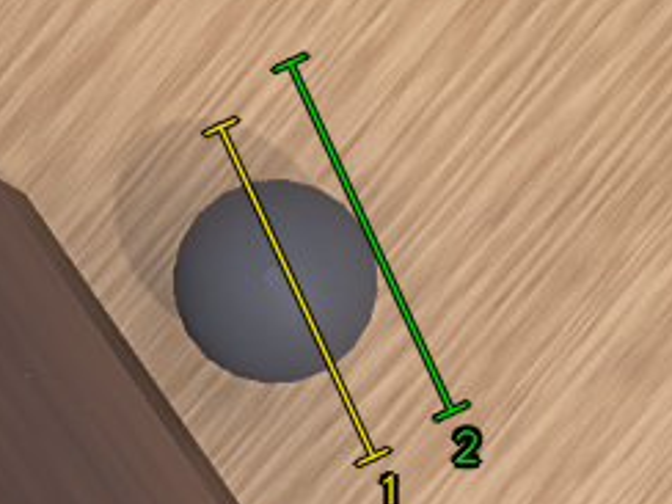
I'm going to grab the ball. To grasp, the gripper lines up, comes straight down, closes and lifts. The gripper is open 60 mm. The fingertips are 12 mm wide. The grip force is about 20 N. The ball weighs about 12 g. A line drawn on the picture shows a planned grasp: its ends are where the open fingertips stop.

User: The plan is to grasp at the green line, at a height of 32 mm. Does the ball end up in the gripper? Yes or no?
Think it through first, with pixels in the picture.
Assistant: Open fingertips: (290, 62) and (451, 411)
Way in: clear.
Between the pads: nothing. They close 2 mm short of it.
Answer: No
